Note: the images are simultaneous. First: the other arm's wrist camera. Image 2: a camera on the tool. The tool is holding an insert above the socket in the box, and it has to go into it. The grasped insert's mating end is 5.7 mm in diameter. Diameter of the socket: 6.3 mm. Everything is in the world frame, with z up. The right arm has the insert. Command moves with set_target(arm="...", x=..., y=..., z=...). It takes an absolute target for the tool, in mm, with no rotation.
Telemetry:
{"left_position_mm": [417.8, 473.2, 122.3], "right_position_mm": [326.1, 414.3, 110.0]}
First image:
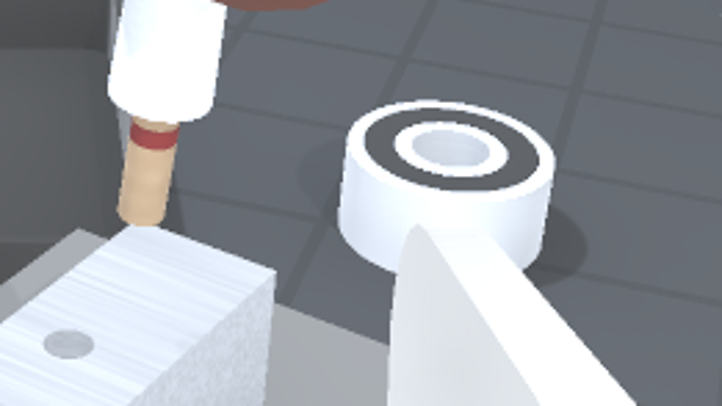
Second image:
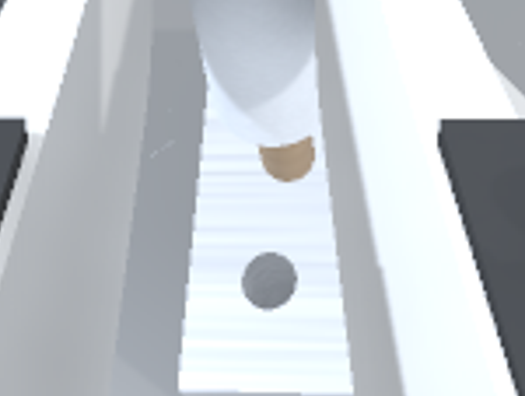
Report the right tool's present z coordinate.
110.0
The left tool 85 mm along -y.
set_target(arm="left", x=417.8, y=388.2, z=122.3)
